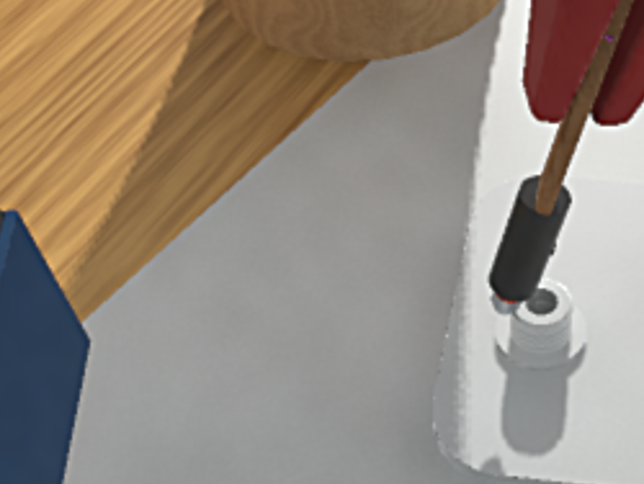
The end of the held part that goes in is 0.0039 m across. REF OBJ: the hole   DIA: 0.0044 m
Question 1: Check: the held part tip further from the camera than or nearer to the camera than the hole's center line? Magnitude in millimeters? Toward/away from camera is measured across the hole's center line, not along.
Nearer, 2.0 mm
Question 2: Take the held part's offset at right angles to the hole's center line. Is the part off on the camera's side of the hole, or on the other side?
the camera's side
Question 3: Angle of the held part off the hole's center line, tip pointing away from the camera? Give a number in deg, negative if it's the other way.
-2
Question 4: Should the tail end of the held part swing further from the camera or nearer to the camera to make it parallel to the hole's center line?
Nearer
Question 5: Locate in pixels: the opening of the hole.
(541, 301)
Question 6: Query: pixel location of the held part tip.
(503, 307)
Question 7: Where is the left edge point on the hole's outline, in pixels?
(524, 301)
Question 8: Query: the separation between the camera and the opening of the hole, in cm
14.9 cm
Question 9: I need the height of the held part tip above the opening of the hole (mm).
1.5 mm
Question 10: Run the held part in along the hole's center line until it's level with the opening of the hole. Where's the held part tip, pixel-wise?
(503, 314)
